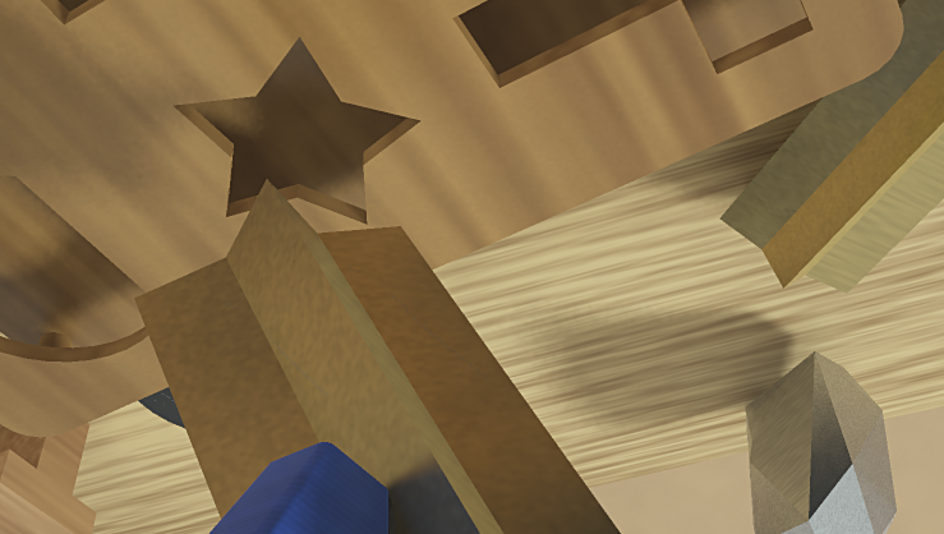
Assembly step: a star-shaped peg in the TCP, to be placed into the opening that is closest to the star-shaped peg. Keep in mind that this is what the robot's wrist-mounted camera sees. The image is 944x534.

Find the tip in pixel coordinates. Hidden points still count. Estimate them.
[276, 294]

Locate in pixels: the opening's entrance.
[298, 144]

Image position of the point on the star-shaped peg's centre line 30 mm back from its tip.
[390, 506]

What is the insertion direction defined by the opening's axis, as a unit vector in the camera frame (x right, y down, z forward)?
[-0.04, -0.67, 0.74]

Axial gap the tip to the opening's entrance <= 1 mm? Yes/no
No

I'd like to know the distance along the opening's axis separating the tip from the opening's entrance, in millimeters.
24 mm

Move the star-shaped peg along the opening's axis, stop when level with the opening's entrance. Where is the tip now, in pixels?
[291, 150]

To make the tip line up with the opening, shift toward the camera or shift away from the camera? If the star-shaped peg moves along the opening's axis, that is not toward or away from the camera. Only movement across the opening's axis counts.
Toward

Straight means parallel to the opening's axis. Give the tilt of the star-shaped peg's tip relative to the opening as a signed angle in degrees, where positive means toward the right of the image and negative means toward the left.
-23°

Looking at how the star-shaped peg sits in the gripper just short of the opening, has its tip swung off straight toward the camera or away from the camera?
Its tip has swung 7° away from the camera.

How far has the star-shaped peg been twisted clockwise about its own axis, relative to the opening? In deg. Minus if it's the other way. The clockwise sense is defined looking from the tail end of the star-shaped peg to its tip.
-3

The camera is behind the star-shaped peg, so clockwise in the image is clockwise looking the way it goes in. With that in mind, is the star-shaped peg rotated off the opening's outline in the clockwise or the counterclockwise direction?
It's rotated off in the counterclockwise direction.
